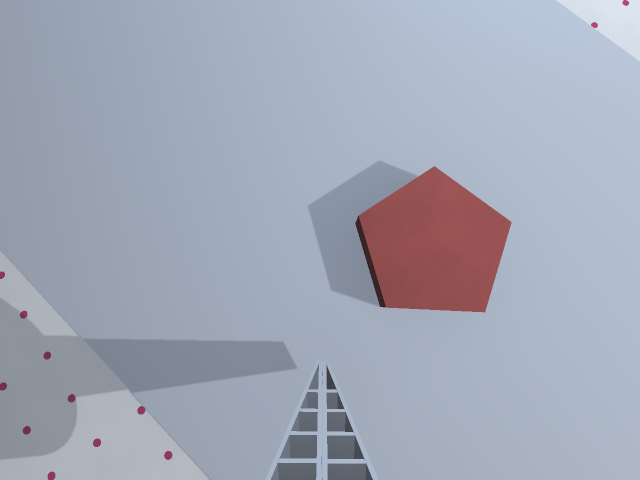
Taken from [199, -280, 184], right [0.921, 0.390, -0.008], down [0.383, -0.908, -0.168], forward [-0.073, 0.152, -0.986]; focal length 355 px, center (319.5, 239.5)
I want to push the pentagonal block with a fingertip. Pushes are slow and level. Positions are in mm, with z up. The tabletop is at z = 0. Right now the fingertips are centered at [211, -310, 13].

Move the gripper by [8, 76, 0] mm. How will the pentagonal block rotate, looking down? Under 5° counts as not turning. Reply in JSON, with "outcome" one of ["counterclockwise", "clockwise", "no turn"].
{"outcome": "clockwise"}
